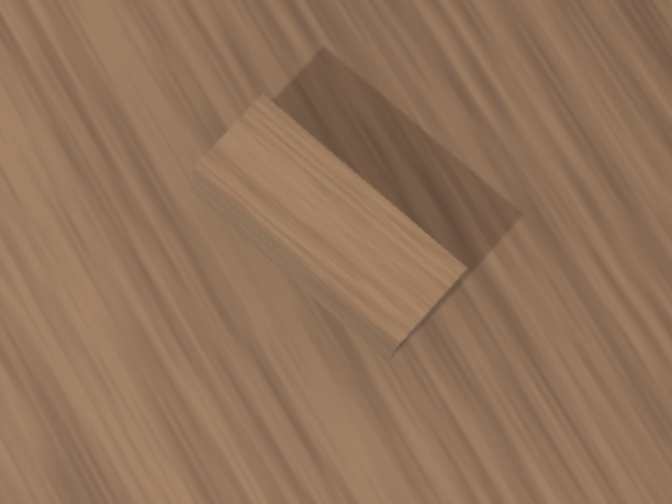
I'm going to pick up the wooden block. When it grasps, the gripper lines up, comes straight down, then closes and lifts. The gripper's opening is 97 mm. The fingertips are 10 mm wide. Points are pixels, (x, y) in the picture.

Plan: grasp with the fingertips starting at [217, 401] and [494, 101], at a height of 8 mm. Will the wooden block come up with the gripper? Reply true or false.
true
